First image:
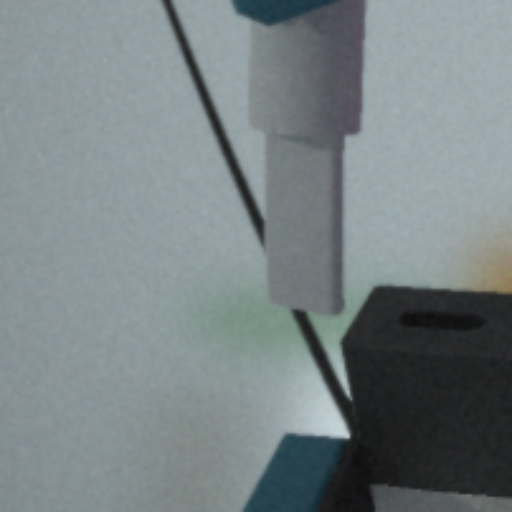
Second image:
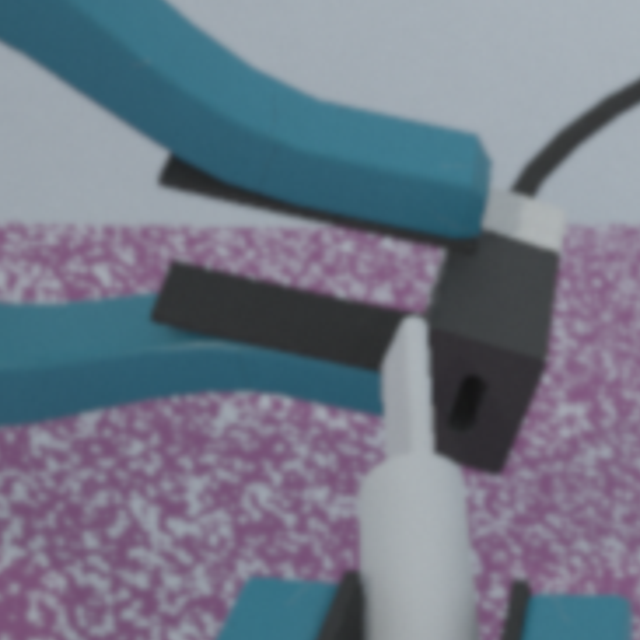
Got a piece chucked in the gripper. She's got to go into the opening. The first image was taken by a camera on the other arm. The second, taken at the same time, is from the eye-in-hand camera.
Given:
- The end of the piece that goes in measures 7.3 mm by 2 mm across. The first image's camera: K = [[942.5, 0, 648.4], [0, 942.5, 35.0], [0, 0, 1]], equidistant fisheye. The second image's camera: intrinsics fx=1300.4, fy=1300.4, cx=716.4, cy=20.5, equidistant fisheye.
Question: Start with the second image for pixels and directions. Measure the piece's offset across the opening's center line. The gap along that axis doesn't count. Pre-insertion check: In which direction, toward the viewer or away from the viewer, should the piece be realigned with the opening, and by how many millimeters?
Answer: Away from the viewer, 10 mm

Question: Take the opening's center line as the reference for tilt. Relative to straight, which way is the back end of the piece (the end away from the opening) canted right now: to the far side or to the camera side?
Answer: Far side

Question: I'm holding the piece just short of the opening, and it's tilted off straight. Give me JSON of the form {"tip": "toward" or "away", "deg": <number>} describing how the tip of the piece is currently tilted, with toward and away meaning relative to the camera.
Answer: {"tip": "toward", "deg": 4}

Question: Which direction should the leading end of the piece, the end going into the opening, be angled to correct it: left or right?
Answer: right

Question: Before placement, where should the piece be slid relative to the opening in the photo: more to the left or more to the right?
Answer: It should be slid more to the right.

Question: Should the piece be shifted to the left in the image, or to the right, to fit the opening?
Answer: It should be shifted to the right.

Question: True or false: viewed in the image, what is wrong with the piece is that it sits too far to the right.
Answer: False

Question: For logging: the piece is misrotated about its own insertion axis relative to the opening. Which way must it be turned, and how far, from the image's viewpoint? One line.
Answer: counterclockwise 6 degrees

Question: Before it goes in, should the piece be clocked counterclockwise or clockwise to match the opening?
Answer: counterclockwise
